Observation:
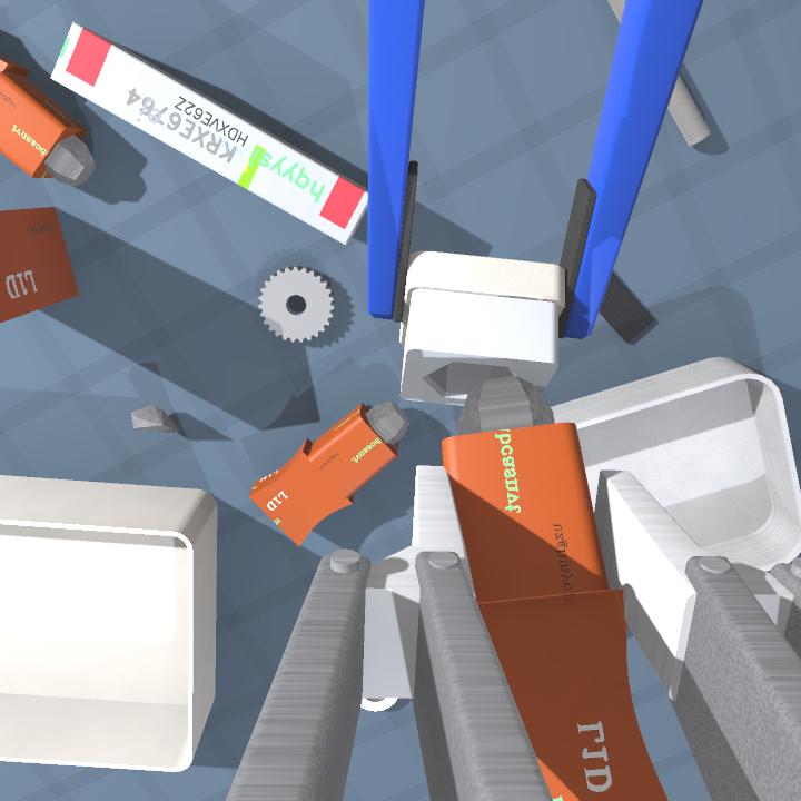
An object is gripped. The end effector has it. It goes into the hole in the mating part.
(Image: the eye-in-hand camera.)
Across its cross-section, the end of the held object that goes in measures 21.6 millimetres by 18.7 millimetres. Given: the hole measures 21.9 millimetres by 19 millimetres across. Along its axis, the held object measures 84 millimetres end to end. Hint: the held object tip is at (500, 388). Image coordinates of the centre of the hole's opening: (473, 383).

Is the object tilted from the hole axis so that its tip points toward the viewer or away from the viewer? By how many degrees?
3° toward
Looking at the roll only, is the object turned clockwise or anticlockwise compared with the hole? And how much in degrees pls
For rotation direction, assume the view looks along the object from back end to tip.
12° anticlockwise
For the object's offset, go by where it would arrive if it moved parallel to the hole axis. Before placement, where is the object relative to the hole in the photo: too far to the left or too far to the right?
It's too far to the right.
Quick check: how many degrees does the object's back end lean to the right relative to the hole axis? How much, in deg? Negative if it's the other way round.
10
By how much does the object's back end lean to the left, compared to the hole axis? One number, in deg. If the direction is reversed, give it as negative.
-10
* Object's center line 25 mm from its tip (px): (515, 495)
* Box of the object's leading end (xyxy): [470, 376, 530, 398]
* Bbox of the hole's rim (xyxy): [428, 364, 518, 399]
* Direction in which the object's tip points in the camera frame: [-0.09, -0.93, 0.35]
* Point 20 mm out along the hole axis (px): (469, 466)
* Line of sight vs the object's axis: 70°
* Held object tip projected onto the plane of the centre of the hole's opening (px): (500, 382)
